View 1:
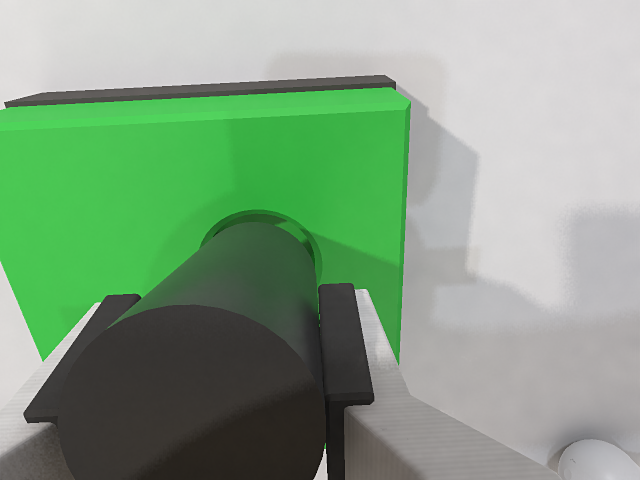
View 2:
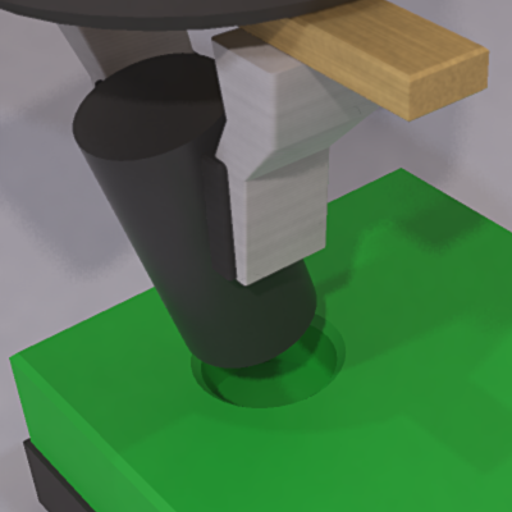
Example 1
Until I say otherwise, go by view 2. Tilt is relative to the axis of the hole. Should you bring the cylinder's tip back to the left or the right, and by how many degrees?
The left, 13°

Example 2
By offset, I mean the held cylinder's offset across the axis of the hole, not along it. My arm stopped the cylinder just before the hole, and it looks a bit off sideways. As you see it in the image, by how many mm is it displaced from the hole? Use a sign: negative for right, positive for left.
+2.7 mm

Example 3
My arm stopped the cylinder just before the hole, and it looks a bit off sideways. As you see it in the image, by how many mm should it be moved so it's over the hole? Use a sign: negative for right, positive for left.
-2.7 mm

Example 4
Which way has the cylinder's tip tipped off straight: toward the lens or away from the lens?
Away from the lens, by 8°.

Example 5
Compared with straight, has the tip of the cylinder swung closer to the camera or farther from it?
farther

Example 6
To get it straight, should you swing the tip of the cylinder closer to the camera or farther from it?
closer

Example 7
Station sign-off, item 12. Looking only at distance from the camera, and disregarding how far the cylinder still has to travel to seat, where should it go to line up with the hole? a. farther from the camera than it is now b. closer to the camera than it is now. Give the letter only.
a

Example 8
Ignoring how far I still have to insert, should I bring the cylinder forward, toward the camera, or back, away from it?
I should bring it back.
